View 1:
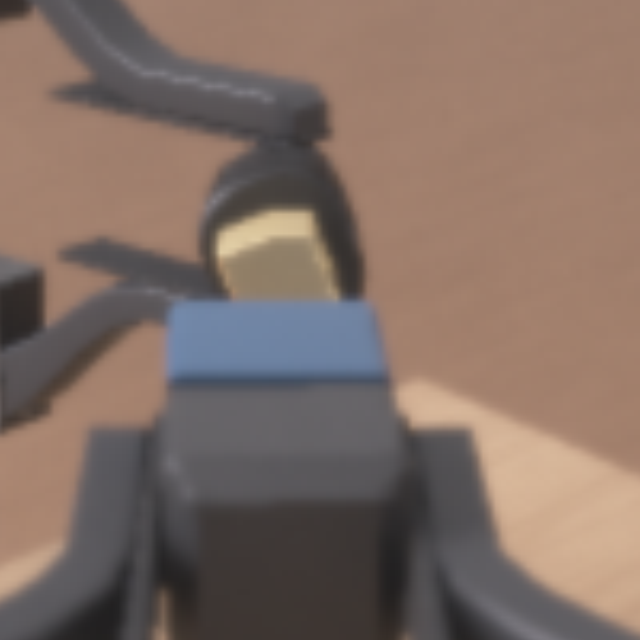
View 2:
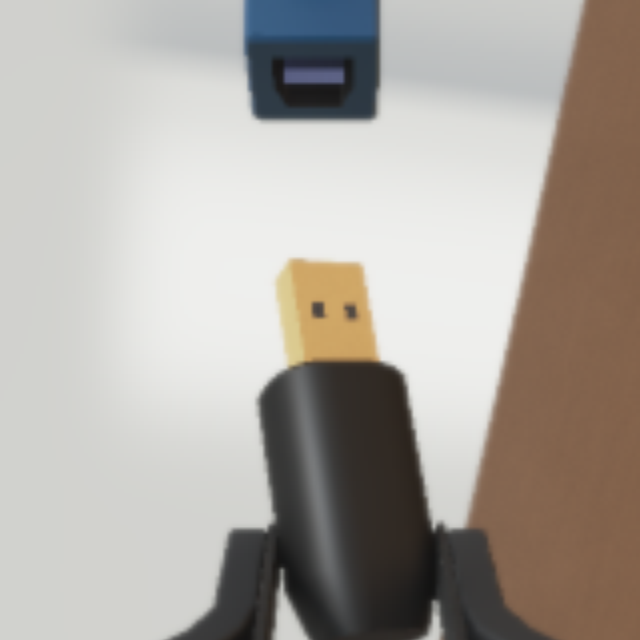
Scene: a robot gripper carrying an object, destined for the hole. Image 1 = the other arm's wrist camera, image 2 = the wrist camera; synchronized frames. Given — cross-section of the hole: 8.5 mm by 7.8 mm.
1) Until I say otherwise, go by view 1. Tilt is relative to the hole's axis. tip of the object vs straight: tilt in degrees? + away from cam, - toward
-9°
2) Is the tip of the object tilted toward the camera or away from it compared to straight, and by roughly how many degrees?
Toward the camera, 9°
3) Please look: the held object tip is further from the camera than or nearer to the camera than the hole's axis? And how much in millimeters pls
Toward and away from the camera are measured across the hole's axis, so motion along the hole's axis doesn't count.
Further, 0.2 mm
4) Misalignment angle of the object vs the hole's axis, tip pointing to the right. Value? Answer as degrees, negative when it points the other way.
-2
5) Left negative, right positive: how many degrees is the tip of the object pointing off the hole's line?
-2°
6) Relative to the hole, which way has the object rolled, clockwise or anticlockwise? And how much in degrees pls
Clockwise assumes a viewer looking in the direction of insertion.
Clockwise, 22°
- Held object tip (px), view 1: (280,287)
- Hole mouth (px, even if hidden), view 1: (272,400)
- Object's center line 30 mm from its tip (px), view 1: (283,226)
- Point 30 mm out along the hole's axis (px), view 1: (260,256)
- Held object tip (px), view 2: (313,277)
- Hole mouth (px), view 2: (313,82)
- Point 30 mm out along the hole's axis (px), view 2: (312,334)
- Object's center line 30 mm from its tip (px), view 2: (358,556)
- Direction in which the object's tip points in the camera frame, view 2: [-0.15, -0.96, 0.24]
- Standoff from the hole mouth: 22.8 mm
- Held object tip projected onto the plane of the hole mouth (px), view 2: (314,90)
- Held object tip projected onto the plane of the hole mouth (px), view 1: (292,401)
